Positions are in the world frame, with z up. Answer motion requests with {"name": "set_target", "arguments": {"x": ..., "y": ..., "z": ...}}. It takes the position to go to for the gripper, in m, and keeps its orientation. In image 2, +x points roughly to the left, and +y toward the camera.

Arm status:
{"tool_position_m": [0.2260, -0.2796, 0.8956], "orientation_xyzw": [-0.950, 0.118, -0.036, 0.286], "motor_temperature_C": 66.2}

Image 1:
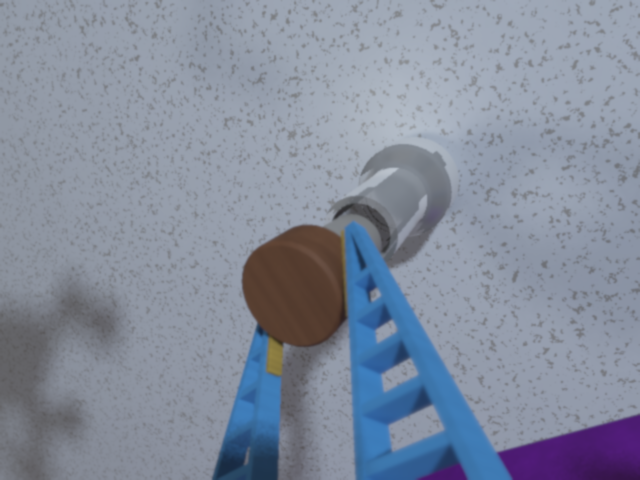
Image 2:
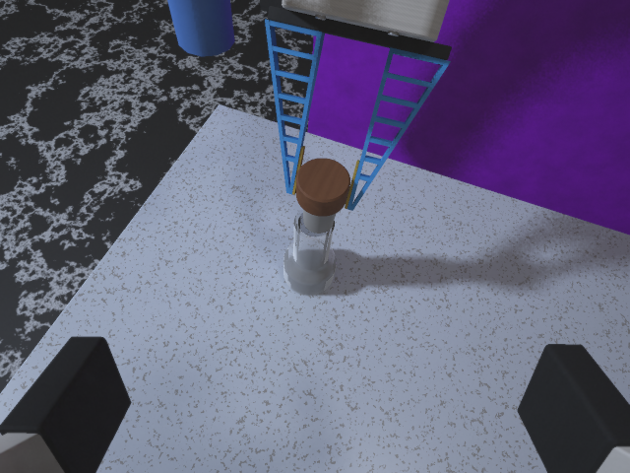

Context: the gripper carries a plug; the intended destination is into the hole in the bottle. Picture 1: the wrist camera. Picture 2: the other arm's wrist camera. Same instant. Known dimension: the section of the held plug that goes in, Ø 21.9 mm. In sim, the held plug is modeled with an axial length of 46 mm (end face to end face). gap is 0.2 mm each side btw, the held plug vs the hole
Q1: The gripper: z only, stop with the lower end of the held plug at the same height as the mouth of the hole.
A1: {"name": "set_target", "arguments": {"x": 0.2260, "y": -0.2796, "z": 0.8927}}
